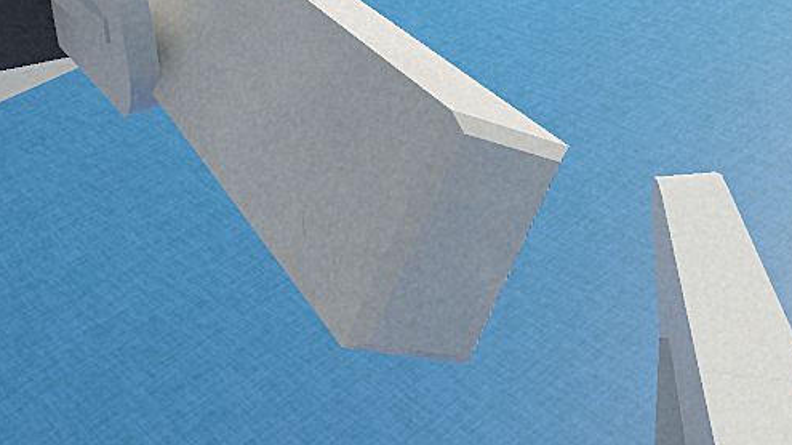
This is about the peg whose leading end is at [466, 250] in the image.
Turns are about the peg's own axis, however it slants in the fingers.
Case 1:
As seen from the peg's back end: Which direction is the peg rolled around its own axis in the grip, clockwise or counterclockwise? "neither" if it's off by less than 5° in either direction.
Counterclockwise
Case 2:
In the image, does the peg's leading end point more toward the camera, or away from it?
Toward
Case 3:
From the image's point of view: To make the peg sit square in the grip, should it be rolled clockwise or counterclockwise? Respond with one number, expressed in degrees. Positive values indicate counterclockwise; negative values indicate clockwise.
30
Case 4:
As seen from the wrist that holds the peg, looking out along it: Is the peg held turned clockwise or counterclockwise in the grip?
Counterclockwise
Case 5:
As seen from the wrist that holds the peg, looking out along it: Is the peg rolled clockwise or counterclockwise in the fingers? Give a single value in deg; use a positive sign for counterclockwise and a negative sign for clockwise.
30
